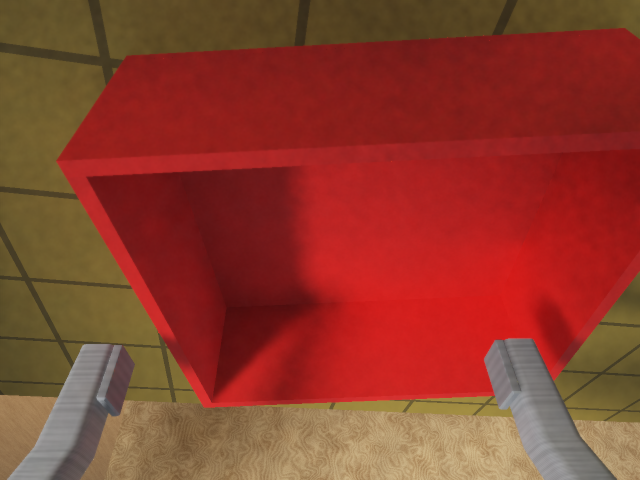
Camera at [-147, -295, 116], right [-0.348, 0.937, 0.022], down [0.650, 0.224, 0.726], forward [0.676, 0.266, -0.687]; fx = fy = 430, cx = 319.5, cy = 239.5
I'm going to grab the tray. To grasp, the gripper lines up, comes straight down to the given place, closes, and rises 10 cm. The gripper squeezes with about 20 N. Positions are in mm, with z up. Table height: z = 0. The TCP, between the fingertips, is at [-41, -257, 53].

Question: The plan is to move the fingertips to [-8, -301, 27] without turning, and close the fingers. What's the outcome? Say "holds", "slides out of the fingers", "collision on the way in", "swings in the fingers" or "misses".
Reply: holds

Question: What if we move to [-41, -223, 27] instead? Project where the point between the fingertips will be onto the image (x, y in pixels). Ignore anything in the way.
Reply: [401, 298]

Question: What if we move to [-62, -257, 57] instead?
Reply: [338, 325]

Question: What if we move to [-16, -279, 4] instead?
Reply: [235, 259]

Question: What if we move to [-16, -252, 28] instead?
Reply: [300, 323]

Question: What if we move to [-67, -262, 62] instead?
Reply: [325, 329]

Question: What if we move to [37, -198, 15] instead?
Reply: [367, 373]

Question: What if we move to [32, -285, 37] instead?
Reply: [185, 390]
